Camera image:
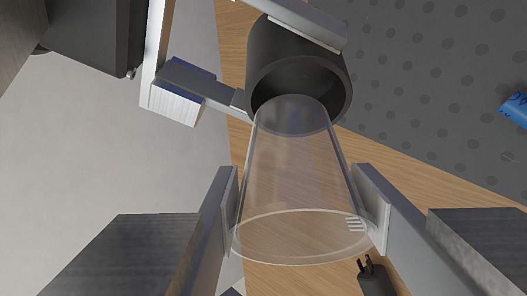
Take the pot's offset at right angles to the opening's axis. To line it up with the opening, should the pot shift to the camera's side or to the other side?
the camera's side

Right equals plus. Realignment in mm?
3 mm

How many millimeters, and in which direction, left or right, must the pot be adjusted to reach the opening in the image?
3 mm, right

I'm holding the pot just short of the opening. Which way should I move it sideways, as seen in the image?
Right.
